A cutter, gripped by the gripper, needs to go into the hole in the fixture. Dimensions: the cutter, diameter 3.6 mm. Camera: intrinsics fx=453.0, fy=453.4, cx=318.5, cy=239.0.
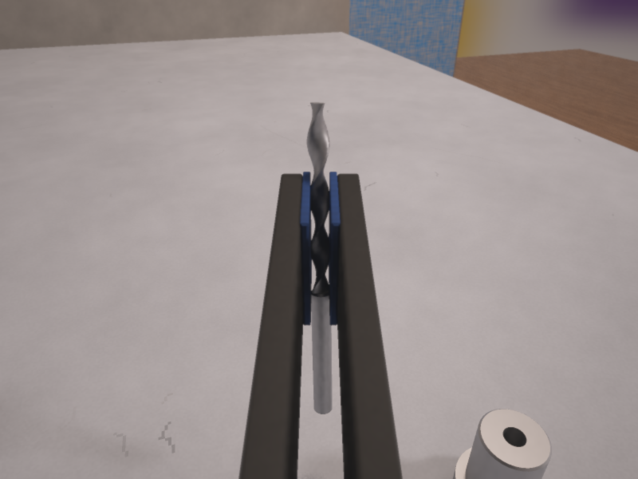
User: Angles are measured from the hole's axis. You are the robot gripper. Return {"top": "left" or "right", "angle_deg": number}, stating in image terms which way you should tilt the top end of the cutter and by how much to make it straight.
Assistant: {"top": "right", "angle_deg": 4.2}
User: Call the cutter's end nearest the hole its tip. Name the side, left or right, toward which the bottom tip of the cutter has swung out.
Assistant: right
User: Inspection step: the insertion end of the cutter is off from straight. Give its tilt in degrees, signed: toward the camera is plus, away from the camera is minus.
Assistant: 10.7°
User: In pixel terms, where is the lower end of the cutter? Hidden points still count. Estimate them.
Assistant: (323, 409)
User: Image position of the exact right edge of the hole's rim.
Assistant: (526, 439)
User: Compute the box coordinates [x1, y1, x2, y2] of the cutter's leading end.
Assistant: [313, 402, 332, 415]
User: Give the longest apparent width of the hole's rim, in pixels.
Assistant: 26
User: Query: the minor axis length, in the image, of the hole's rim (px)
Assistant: 17
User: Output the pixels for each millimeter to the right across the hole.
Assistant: 5.9
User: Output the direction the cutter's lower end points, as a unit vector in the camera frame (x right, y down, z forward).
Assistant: [0.02, 0.94, 0.35]
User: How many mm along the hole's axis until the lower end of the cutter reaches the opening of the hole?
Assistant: 1.8 mm
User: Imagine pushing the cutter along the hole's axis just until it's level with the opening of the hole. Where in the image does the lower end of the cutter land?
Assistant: (323, 415)
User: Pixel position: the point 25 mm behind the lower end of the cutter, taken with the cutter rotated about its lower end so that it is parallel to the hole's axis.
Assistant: (322, 311)
